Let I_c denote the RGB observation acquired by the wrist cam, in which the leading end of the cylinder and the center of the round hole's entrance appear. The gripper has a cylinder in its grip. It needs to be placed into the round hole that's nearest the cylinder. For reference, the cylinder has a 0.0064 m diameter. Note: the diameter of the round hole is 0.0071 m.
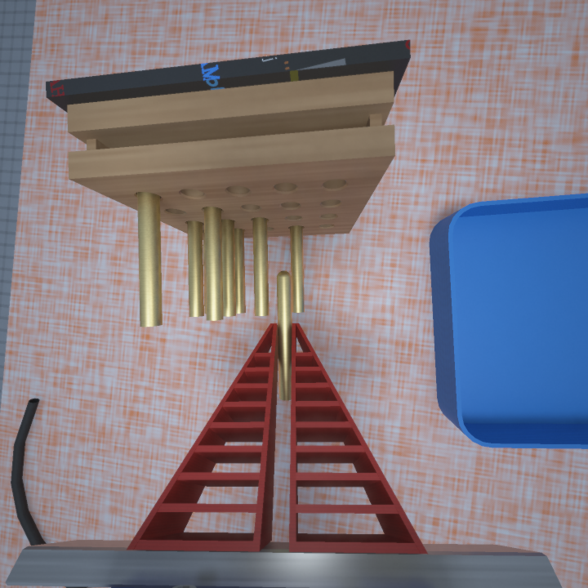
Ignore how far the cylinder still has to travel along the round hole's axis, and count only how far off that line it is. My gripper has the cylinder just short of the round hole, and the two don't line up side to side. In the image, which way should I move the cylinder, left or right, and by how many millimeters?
Right, 4.9 mm
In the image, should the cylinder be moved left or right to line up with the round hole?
Right
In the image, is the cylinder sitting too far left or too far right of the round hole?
Left
